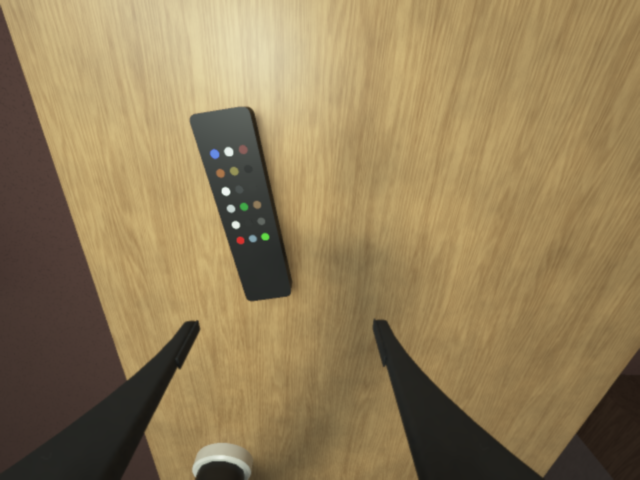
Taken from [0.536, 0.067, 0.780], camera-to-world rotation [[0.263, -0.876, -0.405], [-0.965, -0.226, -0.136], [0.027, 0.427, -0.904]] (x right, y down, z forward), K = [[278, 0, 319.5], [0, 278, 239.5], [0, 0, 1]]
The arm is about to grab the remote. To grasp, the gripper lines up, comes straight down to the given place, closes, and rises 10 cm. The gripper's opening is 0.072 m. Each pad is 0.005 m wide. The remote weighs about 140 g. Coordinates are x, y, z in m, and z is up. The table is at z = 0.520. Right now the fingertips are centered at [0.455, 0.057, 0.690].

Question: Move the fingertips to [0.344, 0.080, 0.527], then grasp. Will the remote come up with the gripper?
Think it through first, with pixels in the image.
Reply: Open fingertips: [222, 292] and [289, 292]
Their height above the table: 0.007 m
Way in: clear.
The fingers overlap it by 0.012 m from their tips.
They only catch its edge, so the first finger pushes it aside.
Answer: No

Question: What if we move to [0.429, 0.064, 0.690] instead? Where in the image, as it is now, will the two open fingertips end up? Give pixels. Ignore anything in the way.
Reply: [177, 366] and [337, 364]

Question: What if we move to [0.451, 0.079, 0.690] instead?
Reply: [143, 321] and [319, 320]

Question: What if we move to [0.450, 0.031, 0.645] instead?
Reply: [272, 286] and [395, 285]

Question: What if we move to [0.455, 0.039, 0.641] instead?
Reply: [262, 271] and [385, 271]

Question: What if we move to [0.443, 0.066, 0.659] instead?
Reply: [200, 297] and [337, 296]

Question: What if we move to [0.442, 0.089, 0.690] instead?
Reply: [118, 334] and [291, 332]

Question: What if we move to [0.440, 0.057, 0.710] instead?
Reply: [176, 393] and [369, 391]

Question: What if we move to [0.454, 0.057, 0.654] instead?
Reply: [223, 278] and [359, 278]
